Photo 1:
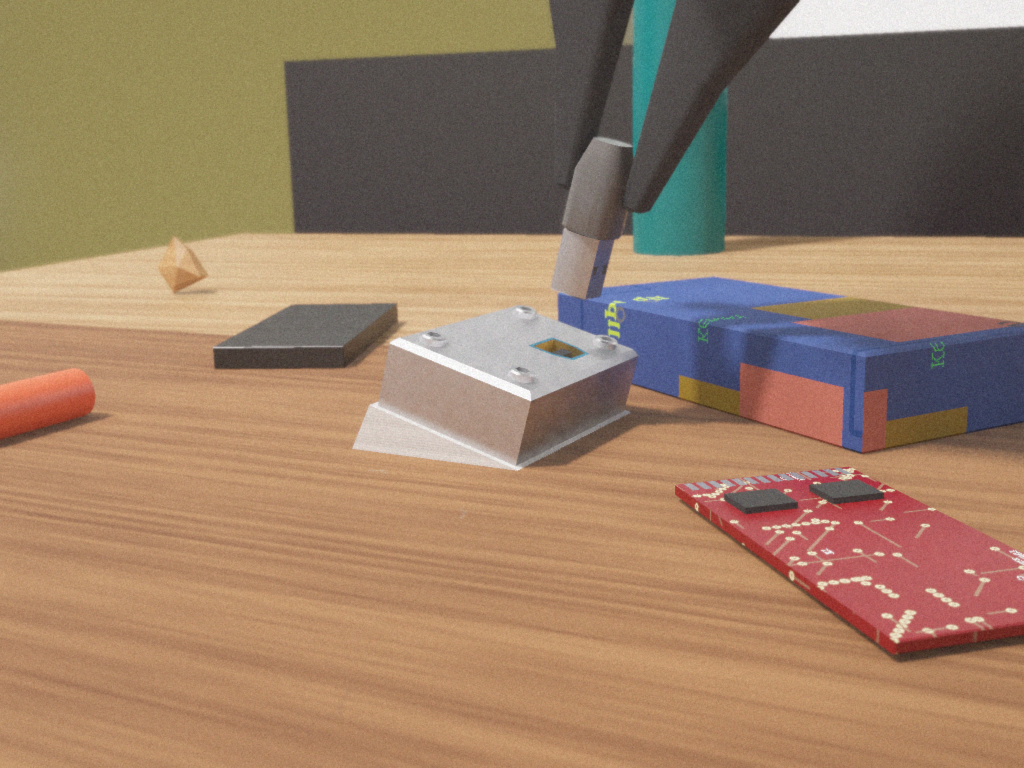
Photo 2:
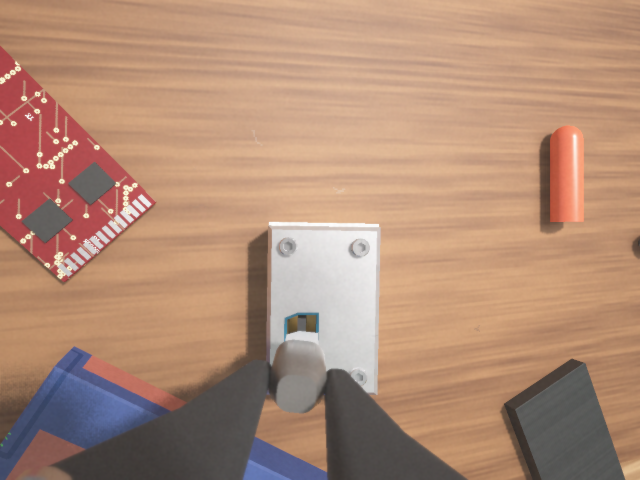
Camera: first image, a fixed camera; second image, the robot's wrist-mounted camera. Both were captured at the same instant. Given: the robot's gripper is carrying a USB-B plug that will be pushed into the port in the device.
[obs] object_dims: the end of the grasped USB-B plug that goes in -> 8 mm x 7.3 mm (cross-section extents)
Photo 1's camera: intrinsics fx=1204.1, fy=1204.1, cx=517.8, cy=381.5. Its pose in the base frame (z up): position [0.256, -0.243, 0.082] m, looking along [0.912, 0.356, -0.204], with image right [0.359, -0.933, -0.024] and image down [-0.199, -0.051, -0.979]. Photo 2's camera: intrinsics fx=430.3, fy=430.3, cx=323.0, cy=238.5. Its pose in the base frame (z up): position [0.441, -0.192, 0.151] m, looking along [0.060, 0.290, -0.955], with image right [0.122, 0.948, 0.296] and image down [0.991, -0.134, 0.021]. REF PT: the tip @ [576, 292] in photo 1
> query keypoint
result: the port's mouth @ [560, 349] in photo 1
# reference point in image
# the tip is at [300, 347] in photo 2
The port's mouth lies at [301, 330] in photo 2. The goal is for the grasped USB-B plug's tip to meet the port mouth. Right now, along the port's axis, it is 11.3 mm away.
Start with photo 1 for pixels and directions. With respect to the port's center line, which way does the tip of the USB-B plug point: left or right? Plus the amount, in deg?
0°
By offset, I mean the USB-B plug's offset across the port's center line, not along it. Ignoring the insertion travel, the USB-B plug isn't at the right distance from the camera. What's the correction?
Bring it closer to the camera.
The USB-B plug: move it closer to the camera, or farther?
Closer
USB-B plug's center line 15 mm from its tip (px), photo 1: [595, 216]
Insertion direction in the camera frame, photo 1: [-0.21, 0.92, 0.33]
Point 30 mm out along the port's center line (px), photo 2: [297, 366]
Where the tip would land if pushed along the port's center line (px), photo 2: [301, 336]
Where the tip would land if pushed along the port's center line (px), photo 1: [563, 347]
